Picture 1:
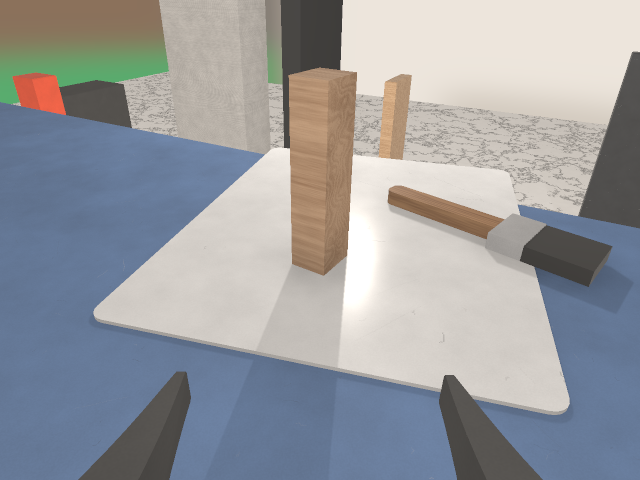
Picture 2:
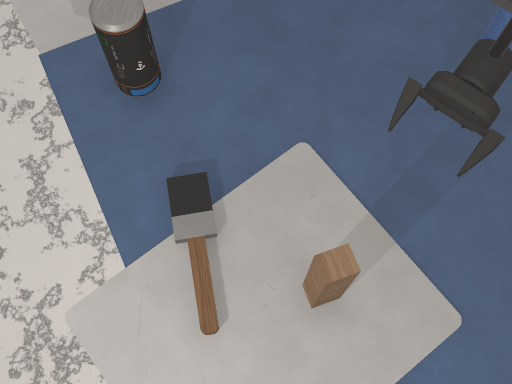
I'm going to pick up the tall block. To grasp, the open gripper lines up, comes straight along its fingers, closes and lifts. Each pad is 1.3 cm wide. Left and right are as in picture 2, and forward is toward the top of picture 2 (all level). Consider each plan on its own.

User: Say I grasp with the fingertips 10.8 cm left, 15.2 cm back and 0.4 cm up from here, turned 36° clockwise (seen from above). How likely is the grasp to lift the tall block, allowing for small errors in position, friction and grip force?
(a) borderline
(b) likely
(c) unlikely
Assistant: b

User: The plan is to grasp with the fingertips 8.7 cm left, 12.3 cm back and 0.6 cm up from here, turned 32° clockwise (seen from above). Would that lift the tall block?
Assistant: No.

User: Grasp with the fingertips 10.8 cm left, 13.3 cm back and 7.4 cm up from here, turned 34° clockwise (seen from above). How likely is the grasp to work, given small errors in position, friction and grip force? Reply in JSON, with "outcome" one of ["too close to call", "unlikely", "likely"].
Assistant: {"outcome": "too close to call"}
